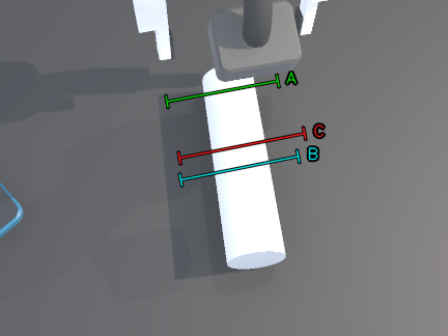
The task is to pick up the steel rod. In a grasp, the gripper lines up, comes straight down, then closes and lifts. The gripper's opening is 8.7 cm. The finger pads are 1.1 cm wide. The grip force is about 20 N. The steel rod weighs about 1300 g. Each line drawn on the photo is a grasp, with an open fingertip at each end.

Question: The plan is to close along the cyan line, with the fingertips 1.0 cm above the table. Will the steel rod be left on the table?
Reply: No.
